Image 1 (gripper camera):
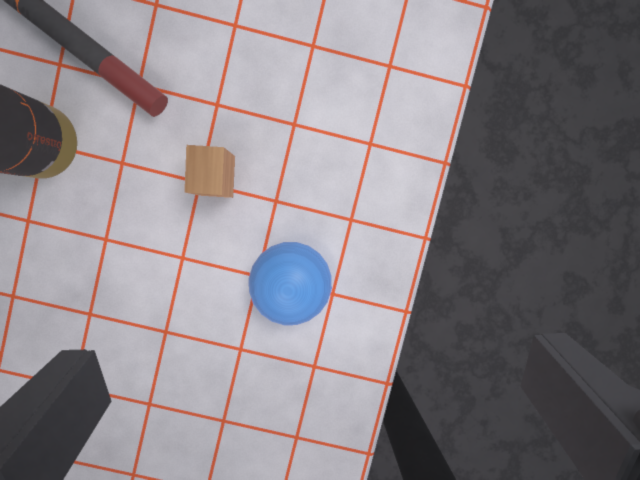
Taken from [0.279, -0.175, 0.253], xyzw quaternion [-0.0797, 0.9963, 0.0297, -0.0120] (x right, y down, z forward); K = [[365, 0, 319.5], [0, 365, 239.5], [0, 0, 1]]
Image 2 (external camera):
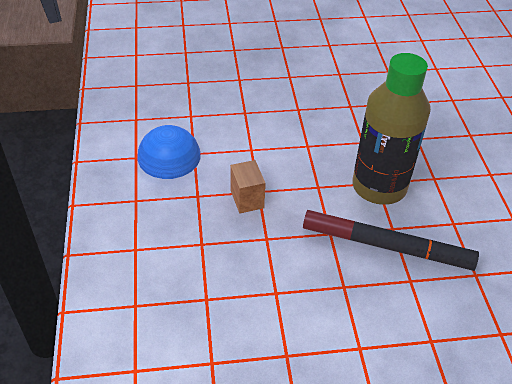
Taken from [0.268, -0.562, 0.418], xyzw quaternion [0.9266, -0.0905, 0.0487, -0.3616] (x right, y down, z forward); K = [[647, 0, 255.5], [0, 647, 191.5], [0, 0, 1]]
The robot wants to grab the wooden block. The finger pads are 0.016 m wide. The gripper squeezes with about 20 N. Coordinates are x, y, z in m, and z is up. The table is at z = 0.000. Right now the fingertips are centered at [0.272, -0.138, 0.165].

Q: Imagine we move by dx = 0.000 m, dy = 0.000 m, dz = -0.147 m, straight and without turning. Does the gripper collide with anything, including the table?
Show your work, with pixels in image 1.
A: Path of the gripper's tip: [317, 368] to [314, 274]
Height above the table: 0.165 m to 0.018 m
Nothing is in the way.
Answer: No

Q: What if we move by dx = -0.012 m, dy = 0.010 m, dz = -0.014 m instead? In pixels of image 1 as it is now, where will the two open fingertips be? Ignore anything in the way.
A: [169, 392] and [529, 379]
